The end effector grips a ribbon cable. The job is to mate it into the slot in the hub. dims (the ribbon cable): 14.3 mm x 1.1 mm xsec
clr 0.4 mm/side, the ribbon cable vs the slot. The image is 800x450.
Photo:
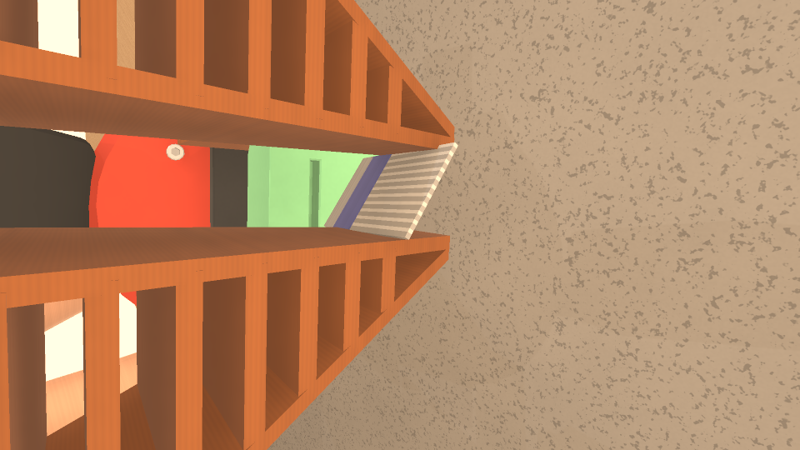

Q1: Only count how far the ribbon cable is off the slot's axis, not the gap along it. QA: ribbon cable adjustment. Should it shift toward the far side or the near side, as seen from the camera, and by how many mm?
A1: Near side, 1.5 mm
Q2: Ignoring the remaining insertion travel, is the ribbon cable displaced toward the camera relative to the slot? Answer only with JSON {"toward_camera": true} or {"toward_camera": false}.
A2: {"toward_camera": false}
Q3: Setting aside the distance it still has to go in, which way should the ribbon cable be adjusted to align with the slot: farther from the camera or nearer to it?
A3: Nearer
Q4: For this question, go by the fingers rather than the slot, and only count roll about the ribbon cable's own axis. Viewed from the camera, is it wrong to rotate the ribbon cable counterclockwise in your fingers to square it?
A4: No
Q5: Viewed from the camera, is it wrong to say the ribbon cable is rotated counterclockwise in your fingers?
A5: Yes
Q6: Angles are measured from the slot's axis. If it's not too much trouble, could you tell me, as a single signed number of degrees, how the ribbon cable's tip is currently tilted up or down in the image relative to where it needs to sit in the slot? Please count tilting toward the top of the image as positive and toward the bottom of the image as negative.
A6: -2°
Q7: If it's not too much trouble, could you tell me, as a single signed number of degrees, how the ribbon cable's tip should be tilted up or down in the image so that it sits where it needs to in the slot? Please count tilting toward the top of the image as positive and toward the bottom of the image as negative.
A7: +2°
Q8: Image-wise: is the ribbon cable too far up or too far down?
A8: Too far up
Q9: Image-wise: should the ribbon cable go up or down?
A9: Down
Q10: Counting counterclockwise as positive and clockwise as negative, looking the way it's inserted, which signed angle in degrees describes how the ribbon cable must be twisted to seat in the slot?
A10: 31°
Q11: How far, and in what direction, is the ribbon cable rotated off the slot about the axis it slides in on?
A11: 31 degrees clockwise
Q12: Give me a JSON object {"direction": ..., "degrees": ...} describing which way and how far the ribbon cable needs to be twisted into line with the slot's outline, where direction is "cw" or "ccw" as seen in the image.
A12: {"direction": "ccw", "degrees": 31}
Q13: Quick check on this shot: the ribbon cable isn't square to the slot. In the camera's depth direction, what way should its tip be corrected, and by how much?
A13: Toward the camera, 2°
